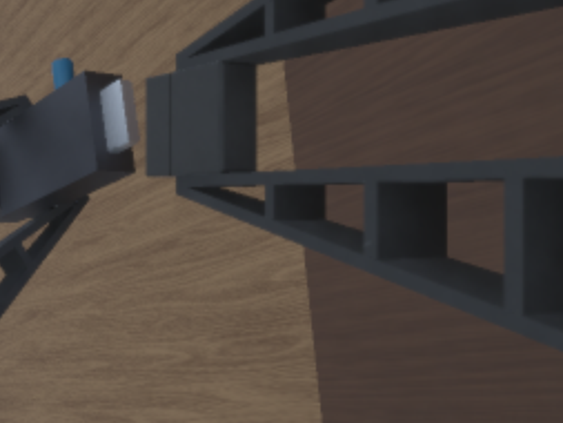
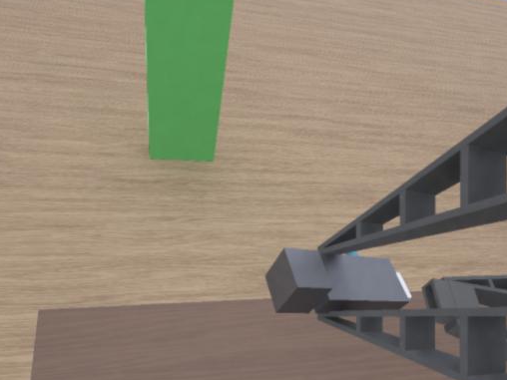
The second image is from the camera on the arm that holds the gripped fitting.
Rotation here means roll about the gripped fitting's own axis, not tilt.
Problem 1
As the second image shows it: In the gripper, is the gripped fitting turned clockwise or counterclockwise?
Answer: counterclockwise
